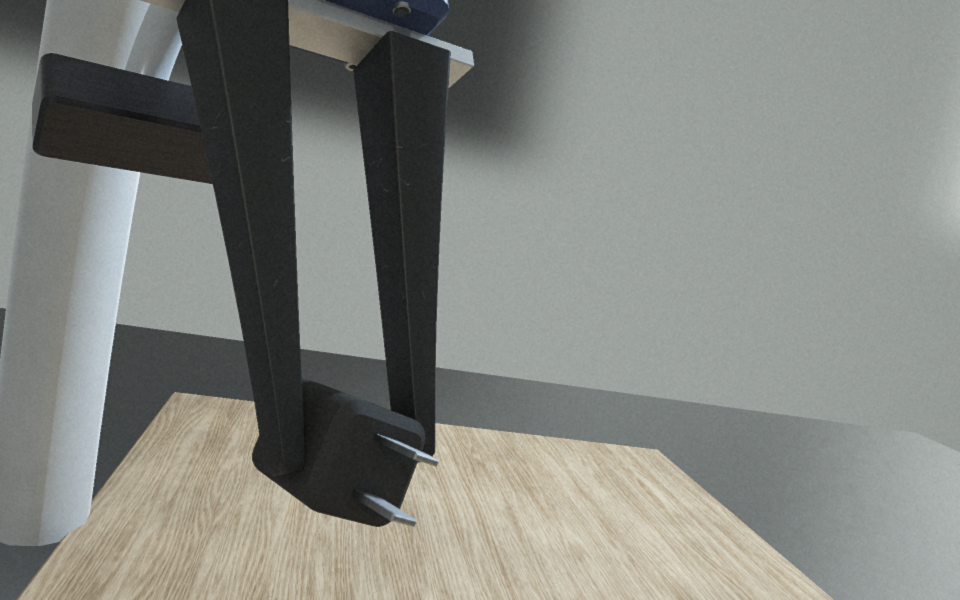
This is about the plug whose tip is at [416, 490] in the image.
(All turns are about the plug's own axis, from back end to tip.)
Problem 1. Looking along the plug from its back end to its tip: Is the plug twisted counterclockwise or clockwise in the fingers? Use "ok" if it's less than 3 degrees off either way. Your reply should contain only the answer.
Counterclockwise
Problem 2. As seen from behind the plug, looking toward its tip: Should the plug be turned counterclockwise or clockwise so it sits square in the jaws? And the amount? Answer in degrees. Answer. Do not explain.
Clockwise, 19 degrees
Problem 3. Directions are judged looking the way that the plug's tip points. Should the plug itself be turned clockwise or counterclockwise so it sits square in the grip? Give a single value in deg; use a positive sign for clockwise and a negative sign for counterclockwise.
19
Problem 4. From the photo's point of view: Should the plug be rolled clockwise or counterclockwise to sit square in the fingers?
Counterclockwise
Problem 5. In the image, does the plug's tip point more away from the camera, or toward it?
Toward
